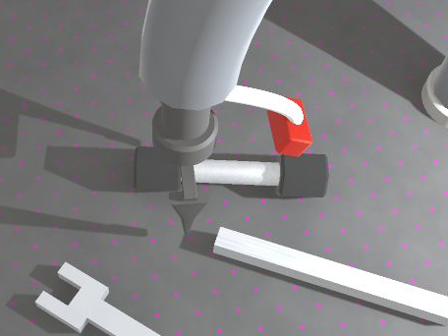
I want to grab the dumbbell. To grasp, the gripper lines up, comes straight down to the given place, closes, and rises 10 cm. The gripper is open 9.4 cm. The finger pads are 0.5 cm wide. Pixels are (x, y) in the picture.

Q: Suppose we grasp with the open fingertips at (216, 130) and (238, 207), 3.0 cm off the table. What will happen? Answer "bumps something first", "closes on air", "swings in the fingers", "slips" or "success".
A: slips
